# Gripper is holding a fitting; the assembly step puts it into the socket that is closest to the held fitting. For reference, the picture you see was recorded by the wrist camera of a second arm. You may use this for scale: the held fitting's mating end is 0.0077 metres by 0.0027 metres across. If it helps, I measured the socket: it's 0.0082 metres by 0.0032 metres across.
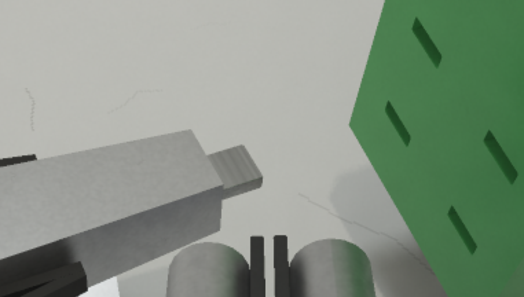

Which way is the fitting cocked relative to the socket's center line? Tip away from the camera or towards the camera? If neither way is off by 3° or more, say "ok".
ok

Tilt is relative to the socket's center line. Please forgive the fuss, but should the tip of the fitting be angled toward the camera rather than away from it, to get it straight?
Yes

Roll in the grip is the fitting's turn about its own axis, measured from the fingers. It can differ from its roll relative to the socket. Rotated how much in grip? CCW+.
+8°

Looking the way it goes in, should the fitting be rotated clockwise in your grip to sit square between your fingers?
Yes

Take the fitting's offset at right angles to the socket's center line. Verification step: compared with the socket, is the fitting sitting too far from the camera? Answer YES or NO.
YES

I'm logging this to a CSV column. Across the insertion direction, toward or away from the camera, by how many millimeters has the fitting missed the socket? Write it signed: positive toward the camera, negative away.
-1

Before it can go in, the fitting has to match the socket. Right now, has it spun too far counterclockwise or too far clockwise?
counterclockwise

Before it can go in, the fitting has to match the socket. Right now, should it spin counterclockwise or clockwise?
clockwise

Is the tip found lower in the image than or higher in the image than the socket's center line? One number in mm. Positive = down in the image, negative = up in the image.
-1

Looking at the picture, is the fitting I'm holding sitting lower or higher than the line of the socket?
higher
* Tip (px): [252, 165]
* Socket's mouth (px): [397, 123]
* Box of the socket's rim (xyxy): [384, 99, 411, 148]
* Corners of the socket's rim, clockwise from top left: [388, 99], [411, 137], [407, 148], [384, 110]
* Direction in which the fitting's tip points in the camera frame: [0.90, -0.31, 0.29]
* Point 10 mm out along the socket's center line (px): [344, 141]
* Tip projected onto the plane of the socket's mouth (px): [392, 119]
